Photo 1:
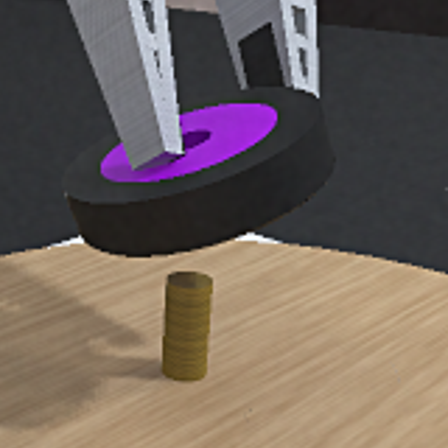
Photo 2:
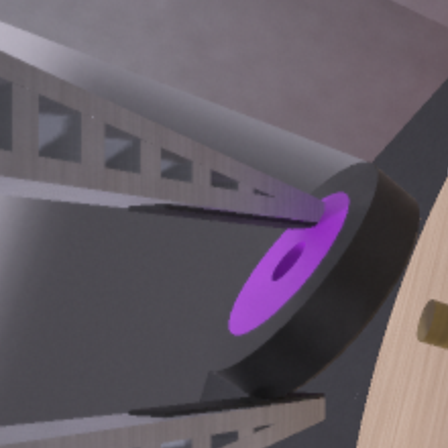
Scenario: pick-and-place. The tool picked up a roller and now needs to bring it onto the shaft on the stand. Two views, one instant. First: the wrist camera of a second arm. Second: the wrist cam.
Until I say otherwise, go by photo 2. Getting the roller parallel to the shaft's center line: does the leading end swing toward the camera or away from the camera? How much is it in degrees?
Toward, 8 degrees
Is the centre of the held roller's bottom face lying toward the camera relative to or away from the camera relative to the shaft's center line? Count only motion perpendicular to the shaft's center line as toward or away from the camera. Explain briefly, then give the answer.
Photo 2: leading end at [335, 294], shaft at [425, 320]
Photo 1: leading end at [203, 194], shaft at [189, 279]
Let g be the gap along the axis, d the offset away from photo 2's camera, and s the offset downward in photo 2
s ≈ 0.3 mm
In photo 2 it looks 17.1 mm out along the axis: 0.96 g + 0.29 d = 17.1
In photo 1 it looks 1.6 mm across the axis (right is positive): 0.62 d + 0.78 s = 1.6
Solving: g = 17.1 mm, d = 2.2 mm
So: Away
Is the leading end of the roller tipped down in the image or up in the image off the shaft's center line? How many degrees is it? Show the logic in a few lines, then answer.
Leading end at [335, 294]
10 mm back along its center line: [290, 262]
If it were straight, that would be at [280, 278]
The difference has a component of 17.7 px up in the image
At about 5.55 px/mm, that's 17.7 / 5.55 = 3.2 mm
Its back end leans asin(3.2 / 10) = 19° that way, so its leading end points down in the image
So: Down, 19 degrees
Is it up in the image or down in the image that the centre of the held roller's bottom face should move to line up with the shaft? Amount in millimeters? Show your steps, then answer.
Leading end at [335, 294], shaft at [425, 320]
Gap along the axis ≈ 17.3 mm
Pushed straight on, it lands at [422, 321]
Its miss has a component of 1.7 px down in the image
Scale that way ≈ 5.14 px/mm
Offset = 1.7 / 5.14 = 0.3 mm
So: Up, 0.3 mm
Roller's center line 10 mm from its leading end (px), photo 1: [187, 143]
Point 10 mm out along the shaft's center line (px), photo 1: [192, 229]
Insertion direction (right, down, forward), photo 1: [0.01, 0.94, 0.33]
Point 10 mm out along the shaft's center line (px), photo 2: [375, 305]
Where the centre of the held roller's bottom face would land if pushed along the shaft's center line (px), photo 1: [197, 283]
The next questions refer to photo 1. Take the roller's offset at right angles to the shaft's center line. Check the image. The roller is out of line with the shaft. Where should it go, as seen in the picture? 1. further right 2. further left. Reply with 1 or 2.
2
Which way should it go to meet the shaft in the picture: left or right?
Left
